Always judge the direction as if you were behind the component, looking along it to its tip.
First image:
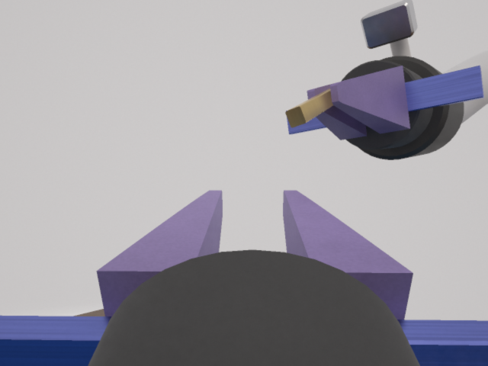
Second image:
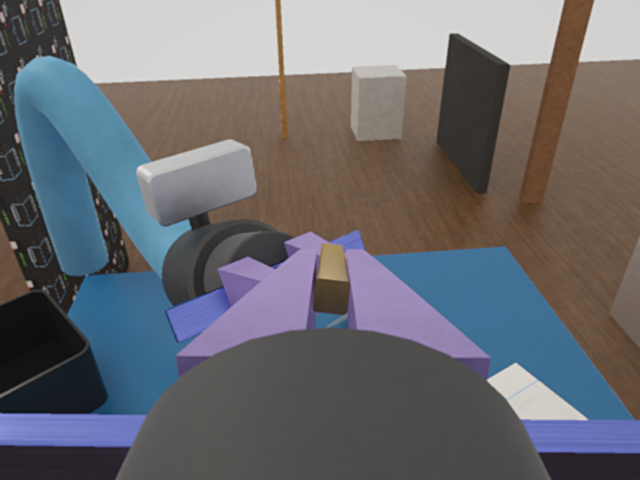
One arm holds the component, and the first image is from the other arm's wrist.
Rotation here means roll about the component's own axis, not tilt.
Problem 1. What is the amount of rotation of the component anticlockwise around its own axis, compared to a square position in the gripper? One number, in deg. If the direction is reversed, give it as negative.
-7
